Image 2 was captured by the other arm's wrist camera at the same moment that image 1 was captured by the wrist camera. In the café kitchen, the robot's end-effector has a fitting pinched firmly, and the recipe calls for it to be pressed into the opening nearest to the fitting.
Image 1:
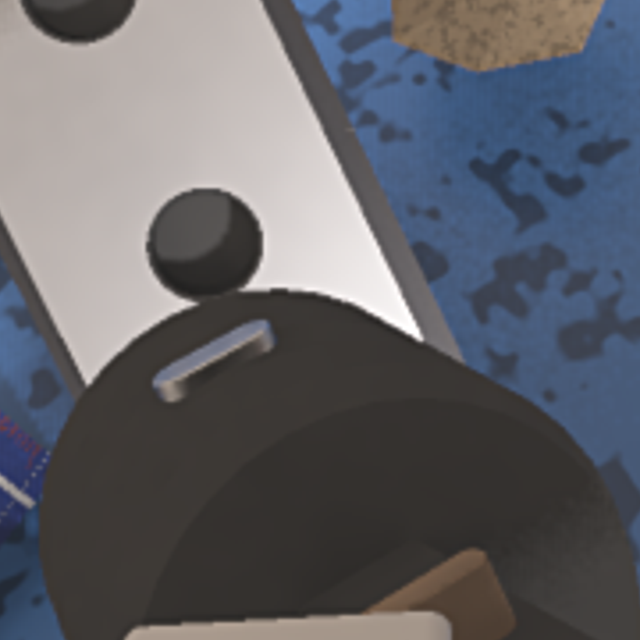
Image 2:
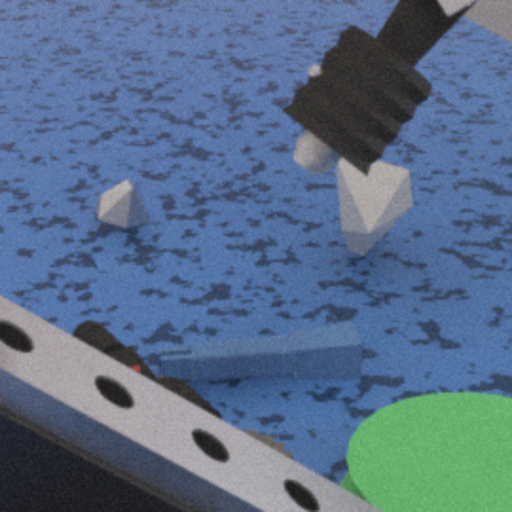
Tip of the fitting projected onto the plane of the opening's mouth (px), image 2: [126, 397]
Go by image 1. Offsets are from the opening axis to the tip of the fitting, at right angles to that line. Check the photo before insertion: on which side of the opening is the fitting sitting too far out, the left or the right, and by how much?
The right, 1.9 mm
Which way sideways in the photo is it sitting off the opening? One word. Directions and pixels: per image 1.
right
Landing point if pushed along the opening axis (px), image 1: [227, 273]
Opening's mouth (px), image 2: [114, 392]
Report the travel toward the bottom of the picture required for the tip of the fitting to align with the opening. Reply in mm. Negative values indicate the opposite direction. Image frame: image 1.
-2.5
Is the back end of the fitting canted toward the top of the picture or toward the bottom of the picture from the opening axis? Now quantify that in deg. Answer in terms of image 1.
Up, 1°
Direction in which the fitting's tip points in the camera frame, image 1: [-0.34, -0.03, 0.94]
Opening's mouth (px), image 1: [205, 245]
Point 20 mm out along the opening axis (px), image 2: [167, 323]
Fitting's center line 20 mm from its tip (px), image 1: [342, 598]
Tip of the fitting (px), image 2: [304, 168]
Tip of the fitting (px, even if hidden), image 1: [237, 477]
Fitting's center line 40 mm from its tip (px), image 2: [430, 6]
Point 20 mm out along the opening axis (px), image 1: [204, 284]
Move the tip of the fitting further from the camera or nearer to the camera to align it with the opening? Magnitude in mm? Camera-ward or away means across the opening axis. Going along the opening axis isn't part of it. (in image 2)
Nearer, 1.6 mm
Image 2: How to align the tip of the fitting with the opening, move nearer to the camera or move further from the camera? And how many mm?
Nearer, 1.6 mm
